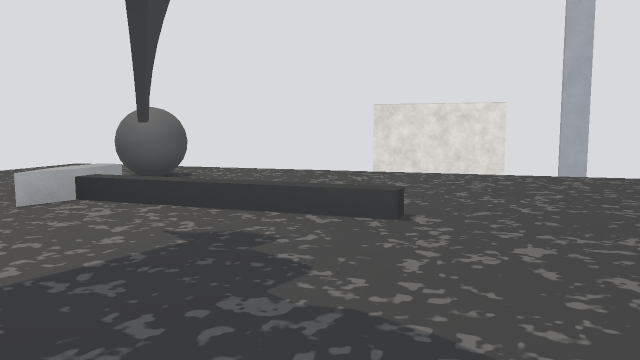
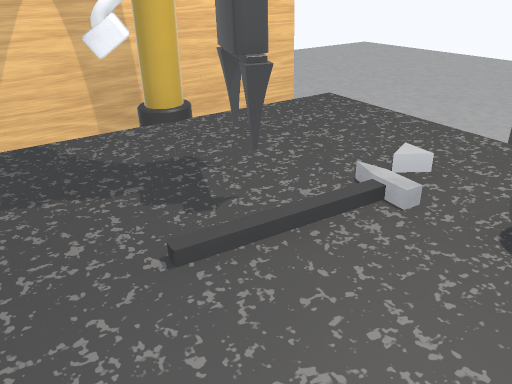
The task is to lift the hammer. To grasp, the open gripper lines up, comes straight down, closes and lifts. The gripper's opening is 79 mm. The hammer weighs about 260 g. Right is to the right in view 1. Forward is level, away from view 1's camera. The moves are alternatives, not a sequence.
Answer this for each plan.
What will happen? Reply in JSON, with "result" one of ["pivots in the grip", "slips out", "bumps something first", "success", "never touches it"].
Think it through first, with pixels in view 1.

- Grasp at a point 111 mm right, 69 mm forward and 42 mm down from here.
Open fingertips: [277, 205] and [355, 188]
Their height above the table: 9 mm
Way in: clear.
The fingers overlap it by 6 mm from their tips.
Width at the pads: 20 mm
Once gripped, the pads press on it about 10° from head-on.
Weight: about 260 g
Center of mass: [97, 183], 168 mm horizontally from the middle of where it's gripped
That's more twist than the pads can resist.
Answer: {"result": "pivots in the grip"}

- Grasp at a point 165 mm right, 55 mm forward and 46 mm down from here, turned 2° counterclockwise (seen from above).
Open fingertips: [390, 217] and [443, 197]
Their height above the table: 6 mm
Way in: clear.
Between the pads: nothing. They close 4 mm to the side of it.
Answer: {"result": "never touches it"}

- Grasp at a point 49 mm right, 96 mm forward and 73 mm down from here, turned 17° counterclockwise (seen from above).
Open fingertips: [190, 253] and [250, 226]
Their height above the table: -21 mm
Way in: a finger hits the table at [184, 216].
Answer: {"result": "bumps something first"}

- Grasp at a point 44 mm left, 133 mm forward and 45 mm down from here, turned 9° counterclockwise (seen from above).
Open fingertips: [47, 194] and [140, 181]
Their height above the table: 7 mm
Way in: clear.
The fingers overlap it by 9 mm from their tips.
Width at the pads: 19 mm
Once gripped, the pads press on it head-on.
Weight: about 260 g
Center of mass: [97, 183], 2 mm horizontally from the middle of where it's gripped
The pads can hold that.
Answer: {"result": "success"}

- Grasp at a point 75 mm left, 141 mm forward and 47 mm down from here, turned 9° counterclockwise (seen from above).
Open fingertips: [6, 196] and [104, 183]
Their height above the table: 5 mm
Way in: clear.
The fingers overlap it by 16 mm from their tips.
They meet a corner or a slope.
That's too steep for friction to hold.
Answer: {"result": "slips out"}

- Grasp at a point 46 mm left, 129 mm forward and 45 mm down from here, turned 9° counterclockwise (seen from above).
Open fingertips: [40, 196] and [135, 182]
Their height above the table: 7 mm
Way in: clear.
The fingers overlap it by 9 mm from their tips.
Width at the pads: 18 mm
Once gripped, the pads press on it head-on.
Weight: about 260 g
Center of mass: [97, 183], 2 mm horizontally from the middle of where it's gripped
The pads can hold that.
Answer: {"result": "success"}

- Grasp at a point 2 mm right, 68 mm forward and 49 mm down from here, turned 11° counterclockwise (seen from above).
Open fingertips: [73, 220] and [175, 199]
Their height above the table: 3 mm
Way in: a finger hits the hammer at [171, 180].
Answer: {"result": "bumps something first"}

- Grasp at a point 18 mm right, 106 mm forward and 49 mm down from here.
Open fingertips: [124, 206] and [221, 191]
Their height above the table: 3 mm
Way in: clear.
The fingers overlap it by 13 mm from their tips.
Width at the pads: 20 mm
Once gripped, the pads press on it about 10° from head-on.
Weight: about 260 g
Center of mass: [97, 183], 68 mm horizontally from the middle of where it's gripped
That's more twist than the pads can resist.
Answer: {"result": "pivots in the grip"}
